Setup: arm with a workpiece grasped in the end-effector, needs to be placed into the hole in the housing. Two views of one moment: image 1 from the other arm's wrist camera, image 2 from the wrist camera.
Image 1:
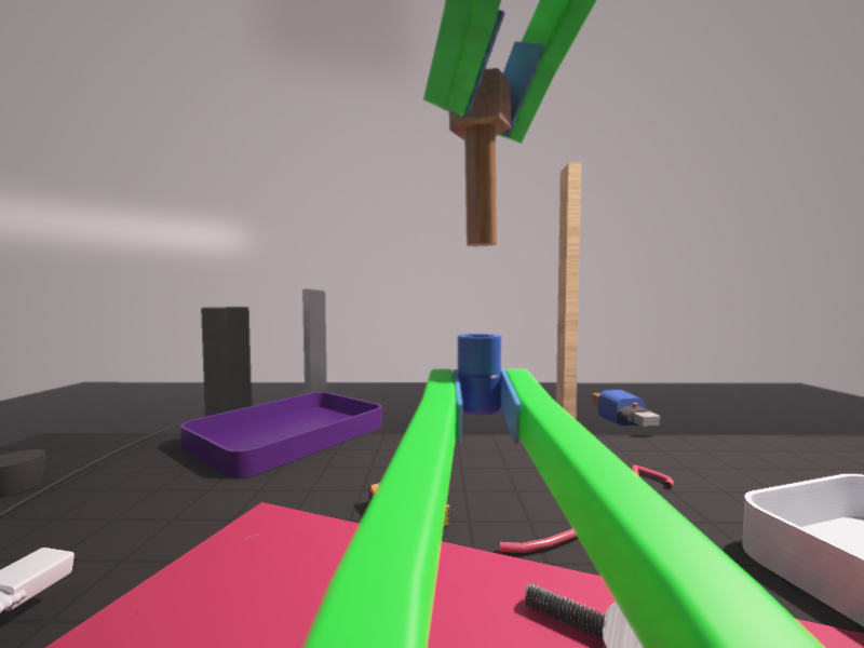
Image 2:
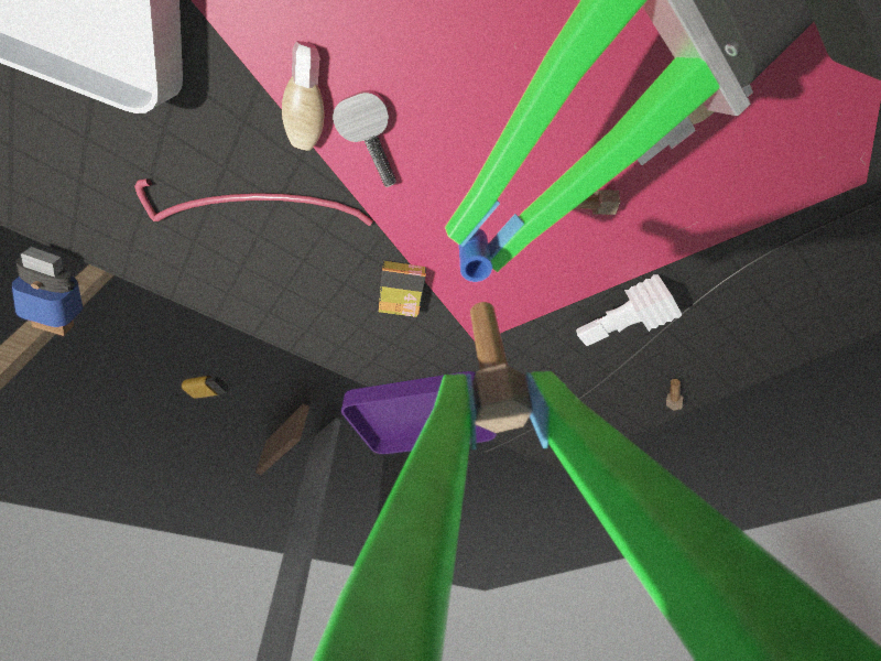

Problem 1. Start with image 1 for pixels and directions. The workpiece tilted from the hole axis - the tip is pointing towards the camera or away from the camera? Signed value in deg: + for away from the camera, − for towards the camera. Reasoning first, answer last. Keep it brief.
Tip at (481, 244)
30 mm back along its center line: (480, 144)
If it were straight, that would be at (482, 146)
The difference has a component of 2.3 px towards the camera
At about 1.38 px/mm, that's 2.3 / 1.38 = 1.7 mm
Its back end leans asin(1.7 / 30) = 3° that way, so its tip points away from the camera
Final answer: 3
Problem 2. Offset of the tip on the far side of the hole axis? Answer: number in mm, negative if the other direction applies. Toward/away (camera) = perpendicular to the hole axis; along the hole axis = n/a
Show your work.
Image 1: tip at (481, 244), hole at (479, 335)
Image 2: tip at (482, 311), hole at (476, 269)
Let g be the gap along the axis, d the offset away from image 1's camera, and s the offset to the right in image 1
s ≈ 0.6 mm
In image 1 it looks 28.2 mm out along the axis: 1.0 g + 0.09 d = 28.2
In image 2 it looks 0.7 mm across the axis (right is positive): -0.82 d - 0.57 s = 0.7
Solving: g = 28.3 mm, d = -1.3 mm
Final answer: -1.3
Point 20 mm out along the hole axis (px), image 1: (479, 272)
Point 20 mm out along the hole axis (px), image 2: (479, 299)
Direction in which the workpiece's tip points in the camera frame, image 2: [-0.05, -0.70, 0.72]
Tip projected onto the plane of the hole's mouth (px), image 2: (477, 267)
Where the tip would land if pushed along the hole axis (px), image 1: (481, 335)
